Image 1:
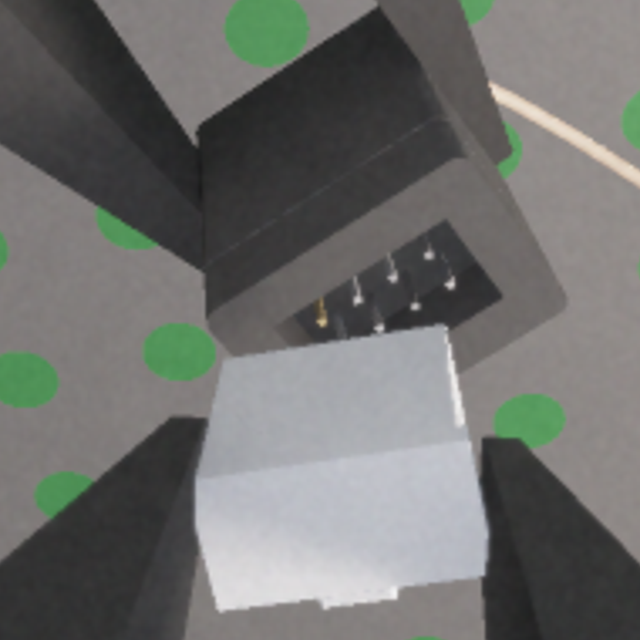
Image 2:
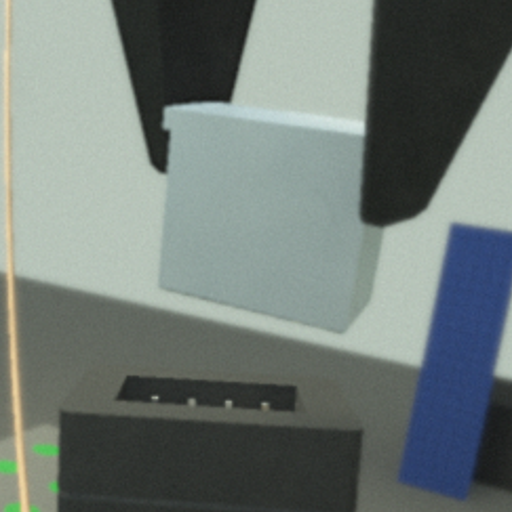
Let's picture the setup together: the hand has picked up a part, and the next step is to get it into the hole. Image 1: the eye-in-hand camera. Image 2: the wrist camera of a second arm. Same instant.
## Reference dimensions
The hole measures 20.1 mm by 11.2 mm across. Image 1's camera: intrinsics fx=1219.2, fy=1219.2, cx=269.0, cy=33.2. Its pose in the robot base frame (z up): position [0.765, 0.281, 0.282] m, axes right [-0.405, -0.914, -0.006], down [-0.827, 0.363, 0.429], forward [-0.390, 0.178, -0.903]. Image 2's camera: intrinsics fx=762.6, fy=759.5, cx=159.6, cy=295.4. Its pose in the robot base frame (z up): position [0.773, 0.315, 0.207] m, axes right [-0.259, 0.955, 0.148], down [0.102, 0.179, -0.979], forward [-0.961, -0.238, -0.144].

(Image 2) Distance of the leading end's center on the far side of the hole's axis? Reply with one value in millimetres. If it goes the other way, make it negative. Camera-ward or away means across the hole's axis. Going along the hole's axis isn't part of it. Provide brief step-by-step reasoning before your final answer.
Image 2: leading end at (264, 296), hole at (210, 392)
Image 1: leading end at (345, 395), hole at (389, 312)
Let g be the gap along the axis, d the offset away from image 2's camera, and s the offset to the right in image 2
s ≈ 5.2 mm
In image 2 it looks 10.4 mm out along the axis: 0.97 g + 0.26 d - 0.01 s = 10.4
In image 1 it looks 5.9 mm out along the axis: 0.59 g + 0.77 d + 0.24 s = 5.9
Solving: g = 11.5 mm, d = -2.8 mm
Answer: -2.8

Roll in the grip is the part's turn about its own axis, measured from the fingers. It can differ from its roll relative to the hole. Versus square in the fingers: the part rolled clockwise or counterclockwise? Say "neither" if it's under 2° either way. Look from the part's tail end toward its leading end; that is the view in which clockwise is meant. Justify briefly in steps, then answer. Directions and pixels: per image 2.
Across its leading end, its midline runs from (179, 276) to (358, 319)
Square in the fingers, that would run from (191, 272) to (349, 325)
So it's rolled about 14° counterclockwise
Answer: Counterclockwise

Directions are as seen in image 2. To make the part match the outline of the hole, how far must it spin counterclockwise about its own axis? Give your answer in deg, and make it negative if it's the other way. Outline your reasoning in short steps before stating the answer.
Across its leading end, its midline runs from (179, 276) to (358, 319)
Matched to the hole, that would run from (170, 286) to (359, 307)
So it's rolled about 22° clockwise
Answer: 22

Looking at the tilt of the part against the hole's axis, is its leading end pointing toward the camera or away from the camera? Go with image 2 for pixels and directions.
Away

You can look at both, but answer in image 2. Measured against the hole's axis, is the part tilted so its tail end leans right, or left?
Right

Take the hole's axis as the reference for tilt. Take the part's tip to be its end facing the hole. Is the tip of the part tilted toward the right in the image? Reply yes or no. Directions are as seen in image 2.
no

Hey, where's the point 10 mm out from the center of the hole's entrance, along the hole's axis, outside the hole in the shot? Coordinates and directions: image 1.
(407, 376)

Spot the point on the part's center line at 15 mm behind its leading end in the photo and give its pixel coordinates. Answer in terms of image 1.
(341, 498)

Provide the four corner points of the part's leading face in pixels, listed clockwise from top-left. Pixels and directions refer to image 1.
(224, 357), (444, 322), (467, 432), (250, 464)

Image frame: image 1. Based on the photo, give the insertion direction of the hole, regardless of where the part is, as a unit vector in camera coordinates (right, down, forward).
[-0.08, -0.37, 0.92]

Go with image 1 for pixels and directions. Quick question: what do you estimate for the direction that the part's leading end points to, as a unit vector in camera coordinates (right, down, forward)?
[0.08, -0.25, 0.97]

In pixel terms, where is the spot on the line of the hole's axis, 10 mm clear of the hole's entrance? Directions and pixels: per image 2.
(215, 304)

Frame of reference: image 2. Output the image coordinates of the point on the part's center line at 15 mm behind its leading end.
(284, 154)

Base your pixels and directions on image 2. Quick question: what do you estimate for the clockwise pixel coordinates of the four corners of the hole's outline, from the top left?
(127, 375), (296, 385), (307, 412), (114, 400)

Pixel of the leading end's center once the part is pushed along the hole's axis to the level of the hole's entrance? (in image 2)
(257, 402)

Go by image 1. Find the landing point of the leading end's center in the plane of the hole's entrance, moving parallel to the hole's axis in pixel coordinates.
(329, 319)
